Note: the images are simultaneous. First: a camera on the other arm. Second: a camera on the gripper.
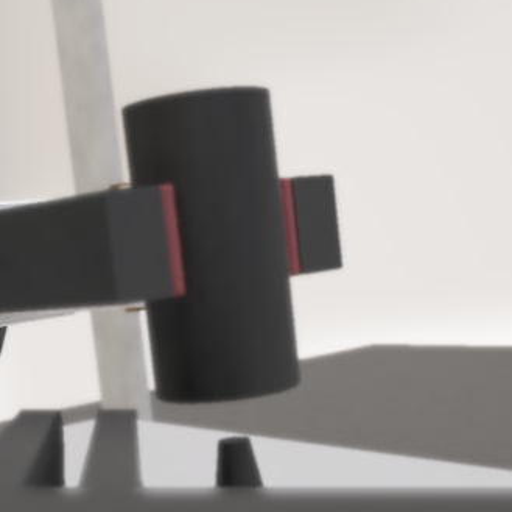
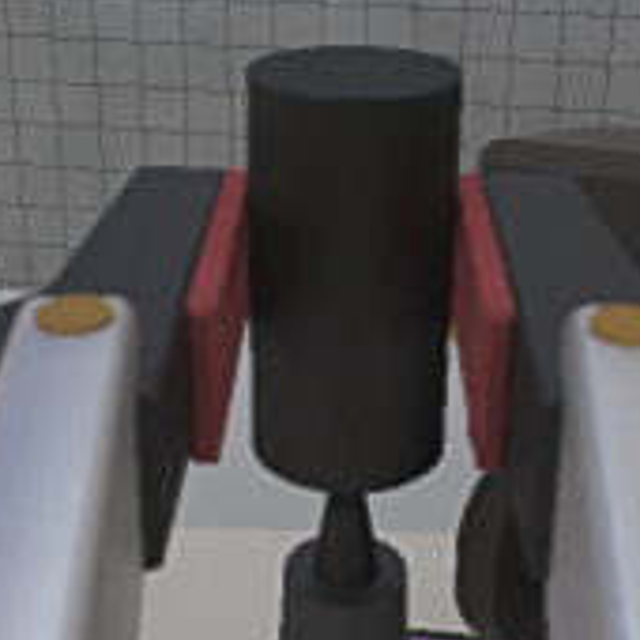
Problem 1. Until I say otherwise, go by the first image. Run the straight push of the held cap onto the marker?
Yes. It's lined up and straight, so push it straight on.
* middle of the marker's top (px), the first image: [233, 439]
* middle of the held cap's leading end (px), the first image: [228, 390]
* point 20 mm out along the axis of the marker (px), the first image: [214, 268]
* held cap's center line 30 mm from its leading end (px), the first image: [198, 129]
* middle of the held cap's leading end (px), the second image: [347, 443]
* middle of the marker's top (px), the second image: [346, 499]
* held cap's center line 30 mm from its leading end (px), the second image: [353, 110]
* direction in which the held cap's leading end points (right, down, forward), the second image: [-0.01, 0.93, 0.37]
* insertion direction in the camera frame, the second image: [-0.01, 0.93, 0.37]
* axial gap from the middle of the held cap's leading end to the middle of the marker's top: 5.8 mm
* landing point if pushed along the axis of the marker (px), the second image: [346, 499]
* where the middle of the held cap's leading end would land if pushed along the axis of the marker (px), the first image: [233, 439]
